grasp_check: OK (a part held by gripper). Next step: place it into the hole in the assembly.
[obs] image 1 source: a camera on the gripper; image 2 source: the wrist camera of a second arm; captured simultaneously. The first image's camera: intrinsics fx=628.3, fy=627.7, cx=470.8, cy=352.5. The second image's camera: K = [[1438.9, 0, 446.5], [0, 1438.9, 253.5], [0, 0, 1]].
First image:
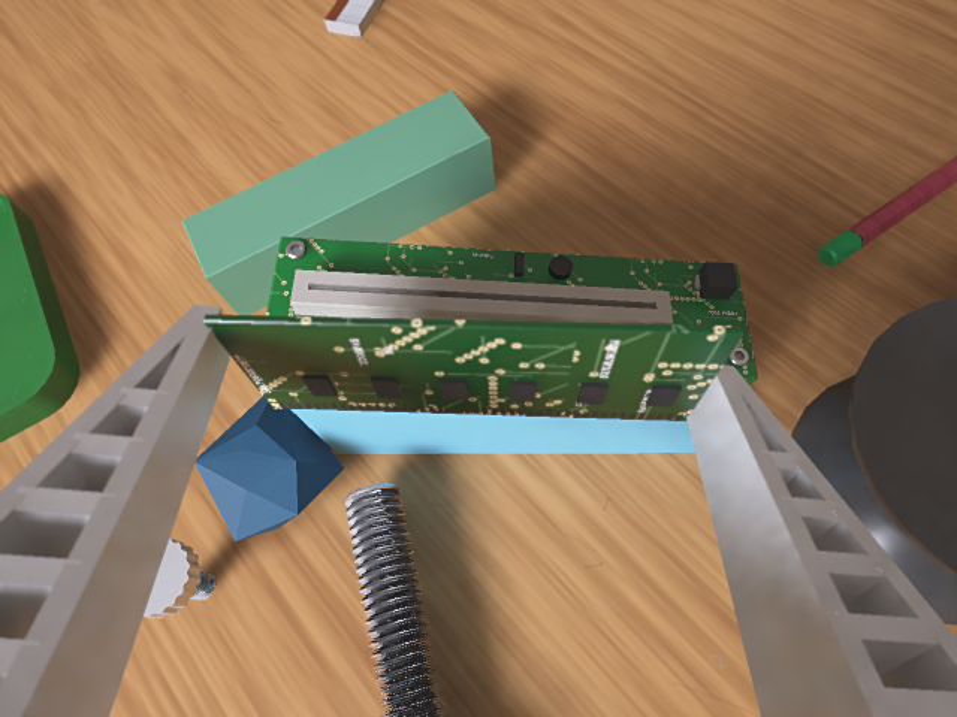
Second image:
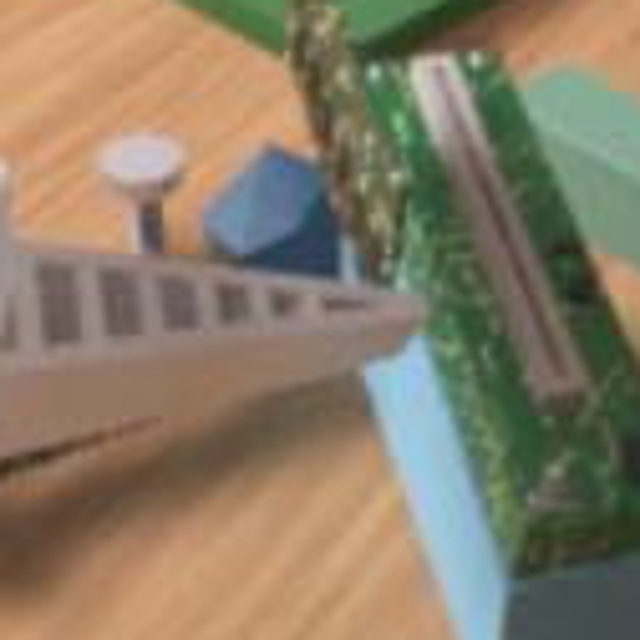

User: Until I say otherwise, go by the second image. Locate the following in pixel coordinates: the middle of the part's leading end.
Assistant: (332, 188)
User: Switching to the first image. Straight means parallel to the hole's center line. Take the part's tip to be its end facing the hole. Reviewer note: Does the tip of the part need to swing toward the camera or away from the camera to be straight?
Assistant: The tip needs to swing 2° away from the camera.
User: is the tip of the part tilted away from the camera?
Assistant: no
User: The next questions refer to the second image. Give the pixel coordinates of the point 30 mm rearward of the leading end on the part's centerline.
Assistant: (342, 71)
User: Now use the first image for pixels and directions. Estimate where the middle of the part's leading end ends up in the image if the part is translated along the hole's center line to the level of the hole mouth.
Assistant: (471, 427)
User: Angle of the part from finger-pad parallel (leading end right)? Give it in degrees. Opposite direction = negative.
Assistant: 11
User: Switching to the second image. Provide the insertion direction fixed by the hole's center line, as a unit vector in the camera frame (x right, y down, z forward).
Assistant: [-0.10, 0.65, 0.76]
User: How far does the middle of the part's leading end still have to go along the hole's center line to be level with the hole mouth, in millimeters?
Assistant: 11 mm
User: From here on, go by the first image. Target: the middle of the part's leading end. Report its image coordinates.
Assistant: (475, 411)
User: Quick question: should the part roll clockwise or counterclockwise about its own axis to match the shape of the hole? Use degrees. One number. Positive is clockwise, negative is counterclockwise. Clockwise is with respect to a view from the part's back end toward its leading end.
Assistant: -2
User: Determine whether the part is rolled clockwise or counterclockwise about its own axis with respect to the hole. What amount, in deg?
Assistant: Clockwise, 2°
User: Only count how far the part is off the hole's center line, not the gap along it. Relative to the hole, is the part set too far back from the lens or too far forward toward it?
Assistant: Too far forward toward the lens, 37 mm.
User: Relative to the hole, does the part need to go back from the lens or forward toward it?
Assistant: Back from the lens, 37 mm.
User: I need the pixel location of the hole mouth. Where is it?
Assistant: (484, 296)
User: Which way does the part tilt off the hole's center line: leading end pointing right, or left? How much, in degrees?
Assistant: Right, 7°
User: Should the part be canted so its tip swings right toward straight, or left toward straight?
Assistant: Left
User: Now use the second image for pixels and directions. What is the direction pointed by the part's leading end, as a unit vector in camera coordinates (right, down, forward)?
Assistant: [-0.12, 0.73, 0.67]
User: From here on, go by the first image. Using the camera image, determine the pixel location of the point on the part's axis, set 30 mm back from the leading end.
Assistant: (468, 347)
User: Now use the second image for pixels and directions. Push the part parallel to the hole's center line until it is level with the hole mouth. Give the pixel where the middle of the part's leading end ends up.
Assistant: (329, 223)
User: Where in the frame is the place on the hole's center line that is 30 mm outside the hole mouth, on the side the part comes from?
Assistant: (513, 109)
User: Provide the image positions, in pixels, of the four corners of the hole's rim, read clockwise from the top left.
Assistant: (435, 72), (443, 71), (563, 367), (554, 368)
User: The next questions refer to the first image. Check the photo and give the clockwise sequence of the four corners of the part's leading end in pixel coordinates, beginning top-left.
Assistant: (284, 402), (674, 414), (674, 421), (283, 409)
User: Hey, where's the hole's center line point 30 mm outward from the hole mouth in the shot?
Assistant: (496, 228)
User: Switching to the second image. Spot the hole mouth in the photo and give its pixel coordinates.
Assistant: (494, 207)
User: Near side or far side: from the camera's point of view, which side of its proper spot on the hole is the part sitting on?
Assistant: Near side
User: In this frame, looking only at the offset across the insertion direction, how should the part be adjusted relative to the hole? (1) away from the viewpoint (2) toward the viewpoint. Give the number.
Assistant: 1
